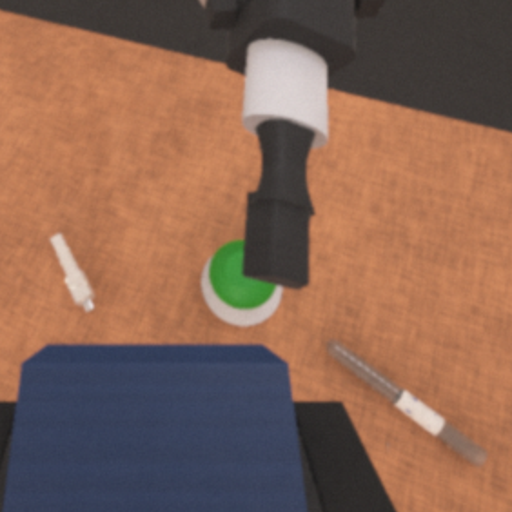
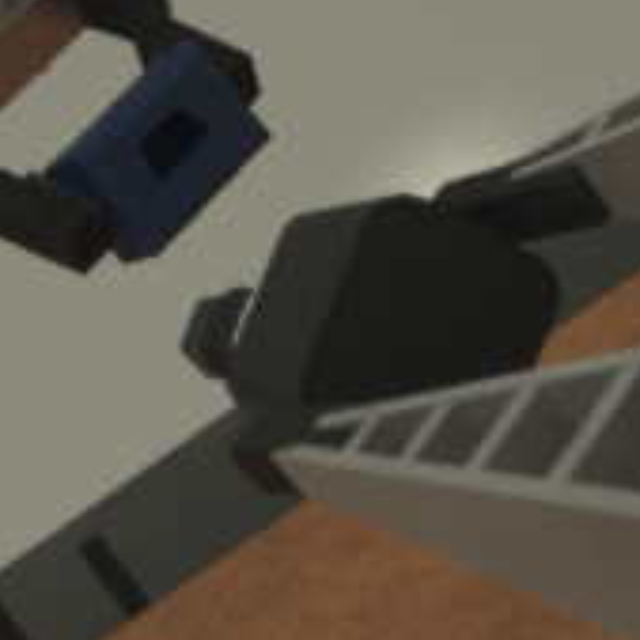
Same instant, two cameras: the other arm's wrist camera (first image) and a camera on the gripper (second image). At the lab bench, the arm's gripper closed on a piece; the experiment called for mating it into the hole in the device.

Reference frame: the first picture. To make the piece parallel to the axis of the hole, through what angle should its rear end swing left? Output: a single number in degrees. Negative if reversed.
9.1

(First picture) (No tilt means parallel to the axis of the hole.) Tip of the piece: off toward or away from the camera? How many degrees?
Away, 1.9°

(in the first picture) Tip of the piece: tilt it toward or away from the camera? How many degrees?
Toward, 1.9°

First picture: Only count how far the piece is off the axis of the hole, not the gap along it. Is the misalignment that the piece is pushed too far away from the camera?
Yes

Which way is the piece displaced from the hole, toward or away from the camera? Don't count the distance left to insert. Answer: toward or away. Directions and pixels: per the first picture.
away

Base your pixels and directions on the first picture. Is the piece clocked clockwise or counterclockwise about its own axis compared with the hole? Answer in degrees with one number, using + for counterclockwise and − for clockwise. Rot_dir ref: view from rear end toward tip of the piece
23.1

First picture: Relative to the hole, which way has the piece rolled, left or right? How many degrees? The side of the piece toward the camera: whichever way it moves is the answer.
right, 23.1 deg
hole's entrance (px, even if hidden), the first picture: (161, 350)
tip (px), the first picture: (280, 281)
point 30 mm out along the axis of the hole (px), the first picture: (160, 172)
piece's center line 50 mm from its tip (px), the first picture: (286, 87)
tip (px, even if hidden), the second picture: (207, 331)
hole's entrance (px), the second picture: (172, 141)
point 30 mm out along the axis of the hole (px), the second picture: (247, 108)
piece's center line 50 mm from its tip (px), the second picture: (314, 335)
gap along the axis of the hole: 15.9 mm
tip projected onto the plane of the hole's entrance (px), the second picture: (170, 336)
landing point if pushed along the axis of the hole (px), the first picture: (290, 363)

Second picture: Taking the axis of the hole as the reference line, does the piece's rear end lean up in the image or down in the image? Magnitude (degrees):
down, 1.3 deg
